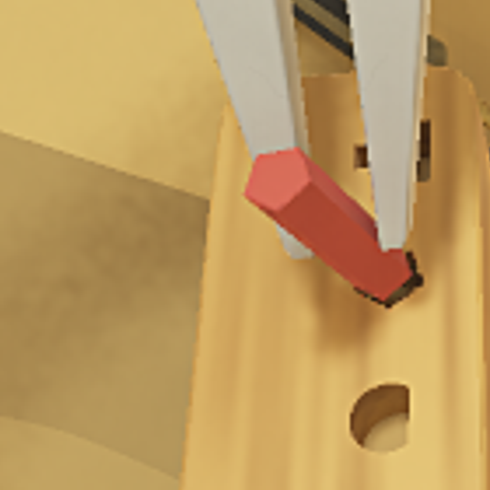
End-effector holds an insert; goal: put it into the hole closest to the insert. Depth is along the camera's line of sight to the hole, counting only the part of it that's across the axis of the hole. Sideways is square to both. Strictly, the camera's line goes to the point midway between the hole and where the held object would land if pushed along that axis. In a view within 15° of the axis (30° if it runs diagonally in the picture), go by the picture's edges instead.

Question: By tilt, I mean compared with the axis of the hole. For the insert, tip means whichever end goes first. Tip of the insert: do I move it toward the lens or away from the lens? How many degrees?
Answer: Toward the lens, 5°
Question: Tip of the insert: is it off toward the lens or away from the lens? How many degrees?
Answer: Away from the lens, 5°
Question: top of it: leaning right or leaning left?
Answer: left
